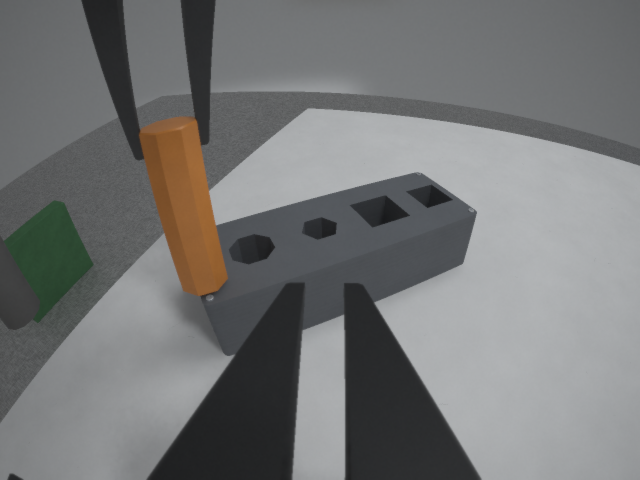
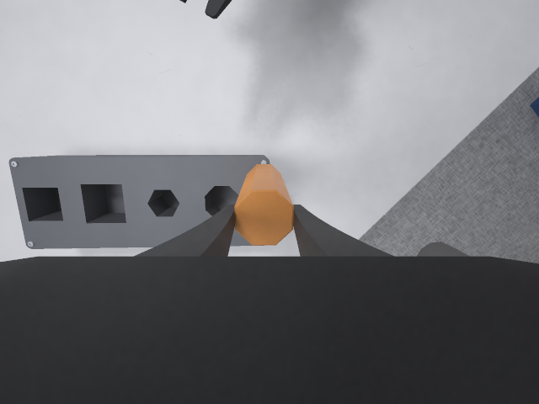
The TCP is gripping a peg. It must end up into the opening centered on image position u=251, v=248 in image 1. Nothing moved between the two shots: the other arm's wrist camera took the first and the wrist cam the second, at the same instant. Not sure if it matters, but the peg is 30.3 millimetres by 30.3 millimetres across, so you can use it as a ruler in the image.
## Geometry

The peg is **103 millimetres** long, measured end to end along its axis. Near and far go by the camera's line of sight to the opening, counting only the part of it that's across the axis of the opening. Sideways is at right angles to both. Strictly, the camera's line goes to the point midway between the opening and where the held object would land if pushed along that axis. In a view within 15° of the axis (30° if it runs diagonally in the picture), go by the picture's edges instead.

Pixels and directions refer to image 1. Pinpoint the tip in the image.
[204, 280]
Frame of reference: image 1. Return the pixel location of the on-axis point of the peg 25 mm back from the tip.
[195, 248]
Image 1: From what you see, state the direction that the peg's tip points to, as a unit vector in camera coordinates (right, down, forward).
[0.03, 0.83, 0.56]
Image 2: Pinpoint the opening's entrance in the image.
[222, 202]
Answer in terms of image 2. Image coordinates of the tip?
[264, 180]
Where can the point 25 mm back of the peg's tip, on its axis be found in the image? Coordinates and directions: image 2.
[264, 186]
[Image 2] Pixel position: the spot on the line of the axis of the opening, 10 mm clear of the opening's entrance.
[221, 205]
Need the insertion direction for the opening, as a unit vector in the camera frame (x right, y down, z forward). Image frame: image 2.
[-0.04, -0.21, 0.98]
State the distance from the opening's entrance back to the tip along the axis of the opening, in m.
0.0028 m
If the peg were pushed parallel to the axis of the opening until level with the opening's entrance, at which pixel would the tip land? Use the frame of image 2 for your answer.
[263, 180]
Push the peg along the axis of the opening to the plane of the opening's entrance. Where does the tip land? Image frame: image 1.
[205, 283]
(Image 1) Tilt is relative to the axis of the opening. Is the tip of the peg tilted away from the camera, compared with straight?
No
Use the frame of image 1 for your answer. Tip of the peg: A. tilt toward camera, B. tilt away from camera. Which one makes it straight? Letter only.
B
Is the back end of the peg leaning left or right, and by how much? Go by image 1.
Right, 2°
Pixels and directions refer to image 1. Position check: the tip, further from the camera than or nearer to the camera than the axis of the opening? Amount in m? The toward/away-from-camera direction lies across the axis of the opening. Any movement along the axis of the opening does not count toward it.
nearer, 0.0233 m
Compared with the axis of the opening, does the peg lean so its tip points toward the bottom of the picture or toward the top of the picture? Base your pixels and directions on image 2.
up
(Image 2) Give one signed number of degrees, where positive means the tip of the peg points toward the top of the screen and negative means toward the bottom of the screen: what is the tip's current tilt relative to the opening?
3
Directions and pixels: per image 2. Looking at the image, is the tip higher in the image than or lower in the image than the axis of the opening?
higher
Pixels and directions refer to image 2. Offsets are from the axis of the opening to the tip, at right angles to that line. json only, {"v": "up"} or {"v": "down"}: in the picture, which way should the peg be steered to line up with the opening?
{"v": "down"}
